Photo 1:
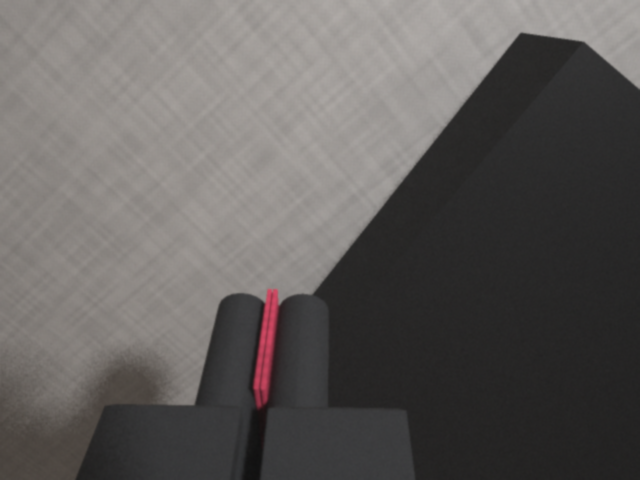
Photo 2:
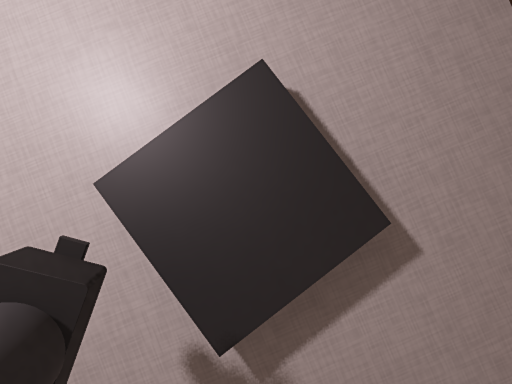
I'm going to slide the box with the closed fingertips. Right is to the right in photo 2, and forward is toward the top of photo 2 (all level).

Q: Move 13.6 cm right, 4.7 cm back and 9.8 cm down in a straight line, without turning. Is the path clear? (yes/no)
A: no
